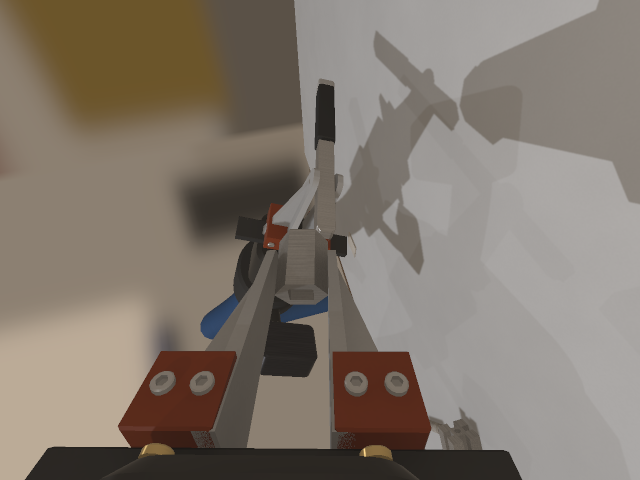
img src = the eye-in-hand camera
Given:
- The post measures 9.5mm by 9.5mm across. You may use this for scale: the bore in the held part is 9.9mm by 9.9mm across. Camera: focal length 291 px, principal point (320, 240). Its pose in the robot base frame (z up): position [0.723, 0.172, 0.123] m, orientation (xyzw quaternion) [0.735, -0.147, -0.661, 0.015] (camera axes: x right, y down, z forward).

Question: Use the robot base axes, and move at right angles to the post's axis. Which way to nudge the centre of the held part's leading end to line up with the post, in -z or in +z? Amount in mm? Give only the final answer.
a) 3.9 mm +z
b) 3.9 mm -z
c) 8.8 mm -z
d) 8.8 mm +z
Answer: c
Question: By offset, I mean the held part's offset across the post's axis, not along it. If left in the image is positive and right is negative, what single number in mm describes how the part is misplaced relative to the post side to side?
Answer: +9.6 mm
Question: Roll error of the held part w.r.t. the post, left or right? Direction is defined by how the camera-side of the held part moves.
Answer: Left
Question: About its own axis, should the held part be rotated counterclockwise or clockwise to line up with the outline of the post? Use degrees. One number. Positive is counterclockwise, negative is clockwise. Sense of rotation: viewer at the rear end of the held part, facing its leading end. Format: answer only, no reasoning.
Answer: -13
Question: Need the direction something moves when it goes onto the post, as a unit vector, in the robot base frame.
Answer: [-0.37, 0.89, -0.26]
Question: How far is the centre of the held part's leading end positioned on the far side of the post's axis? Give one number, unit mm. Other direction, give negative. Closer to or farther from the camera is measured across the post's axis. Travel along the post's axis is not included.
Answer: -10.2
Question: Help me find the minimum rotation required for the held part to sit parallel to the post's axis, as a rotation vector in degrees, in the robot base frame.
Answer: [0, -1, -2]
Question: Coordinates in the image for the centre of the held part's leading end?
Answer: (303, 241)
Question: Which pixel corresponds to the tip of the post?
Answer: (324, 235)
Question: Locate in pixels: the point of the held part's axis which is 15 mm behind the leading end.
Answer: (302, 271)
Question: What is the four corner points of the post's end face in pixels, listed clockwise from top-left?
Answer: (318, 230), (334, 232), (330, 240), (315, 238)
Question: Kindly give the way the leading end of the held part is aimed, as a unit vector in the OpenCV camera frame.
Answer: [0.01, -0.82, 0.57]
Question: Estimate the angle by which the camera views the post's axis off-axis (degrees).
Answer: 56
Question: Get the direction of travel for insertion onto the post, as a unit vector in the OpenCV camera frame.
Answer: [0.01, -0.84, 0.55]
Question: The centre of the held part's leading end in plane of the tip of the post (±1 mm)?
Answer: No
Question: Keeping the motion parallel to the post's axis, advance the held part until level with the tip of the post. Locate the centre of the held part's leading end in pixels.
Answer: (304, 222)
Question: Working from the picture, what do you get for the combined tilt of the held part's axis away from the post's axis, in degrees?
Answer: 2
